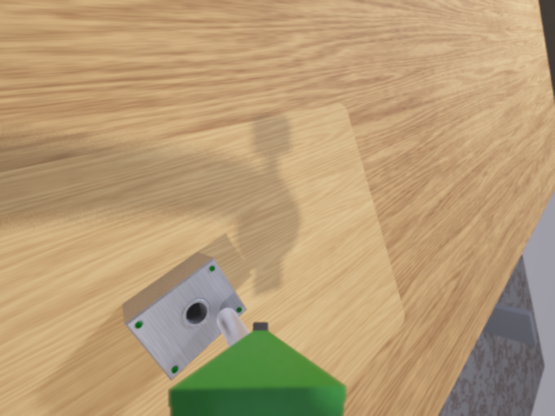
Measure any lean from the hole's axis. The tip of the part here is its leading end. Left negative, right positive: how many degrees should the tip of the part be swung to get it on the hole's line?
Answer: -9°

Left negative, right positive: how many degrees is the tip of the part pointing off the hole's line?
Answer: 9°

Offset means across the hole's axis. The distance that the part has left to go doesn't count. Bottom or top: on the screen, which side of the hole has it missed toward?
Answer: bottom

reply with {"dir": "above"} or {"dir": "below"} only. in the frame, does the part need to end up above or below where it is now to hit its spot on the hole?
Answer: {"dir": "above"}

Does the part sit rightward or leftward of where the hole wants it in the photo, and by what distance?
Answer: Rightward, 18.5 mm

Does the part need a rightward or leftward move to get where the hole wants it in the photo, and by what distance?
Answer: Leftward, 18.5 mm

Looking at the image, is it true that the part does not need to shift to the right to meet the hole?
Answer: Yes

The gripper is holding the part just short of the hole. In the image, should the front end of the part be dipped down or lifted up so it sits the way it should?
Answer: down

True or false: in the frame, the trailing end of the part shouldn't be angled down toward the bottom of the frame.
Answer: True
